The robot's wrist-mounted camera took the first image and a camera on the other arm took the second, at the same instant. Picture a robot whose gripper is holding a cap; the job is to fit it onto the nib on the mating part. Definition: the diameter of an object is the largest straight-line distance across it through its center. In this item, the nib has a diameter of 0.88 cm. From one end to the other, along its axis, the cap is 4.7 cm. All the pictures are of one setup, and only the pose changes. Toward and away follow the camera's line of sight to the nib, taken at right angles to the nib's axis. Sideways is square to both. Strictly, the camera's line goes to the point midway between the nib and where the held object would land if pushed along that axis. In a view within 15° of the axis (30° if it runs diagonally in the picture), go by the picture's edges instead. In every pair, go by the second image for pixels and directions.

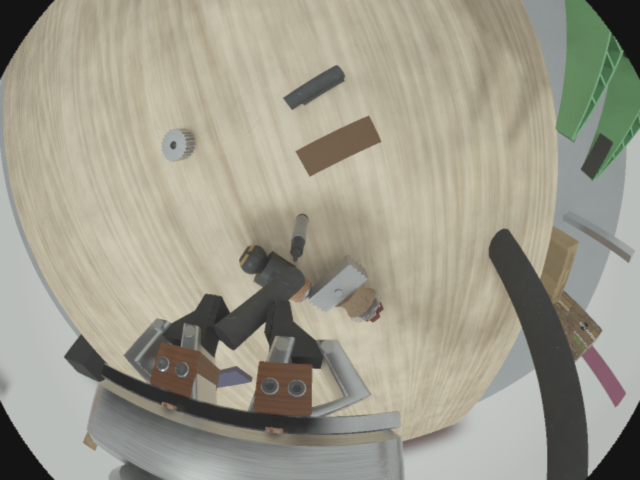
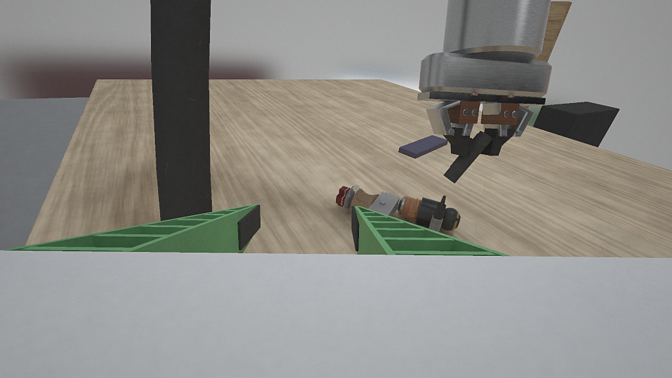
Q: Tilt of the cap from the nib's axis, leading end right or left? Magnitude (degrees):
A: left, 21.8°

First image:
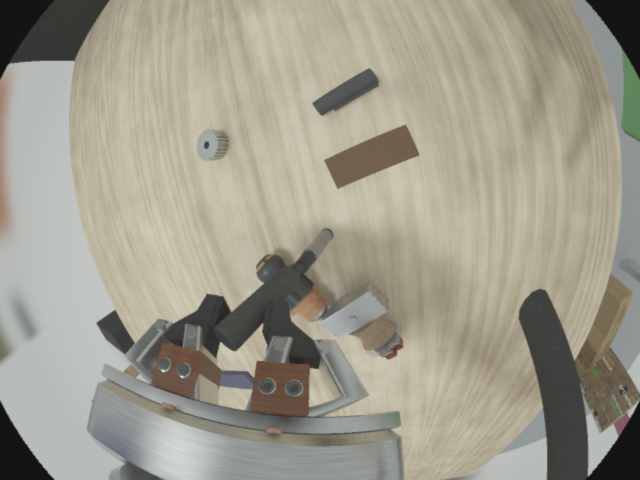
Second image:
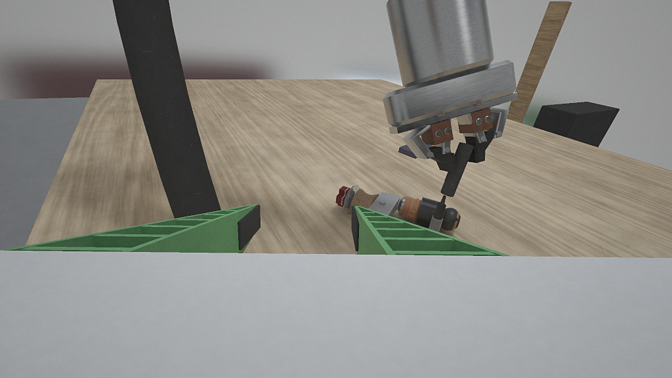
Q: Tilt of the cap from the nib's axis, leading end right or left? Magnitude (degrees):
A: left, 3.3°

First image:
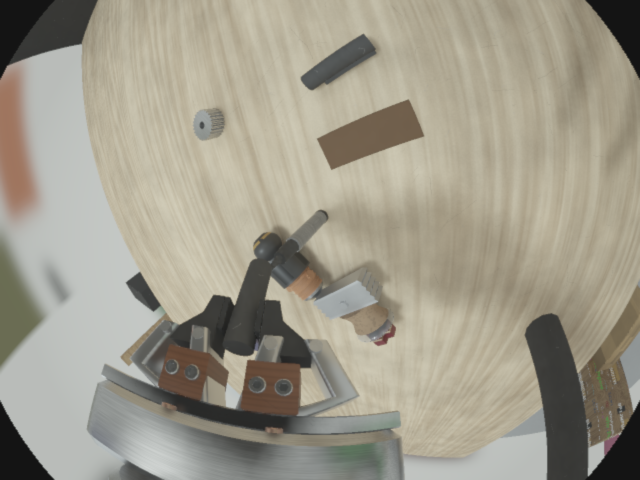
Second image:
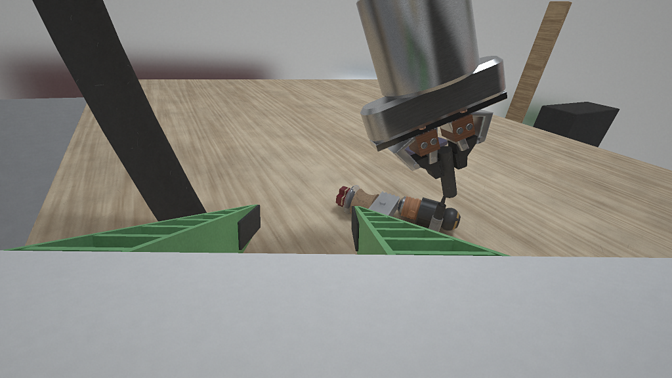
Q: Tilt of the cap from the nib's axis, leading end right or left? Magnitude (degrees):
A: right, 18.7°
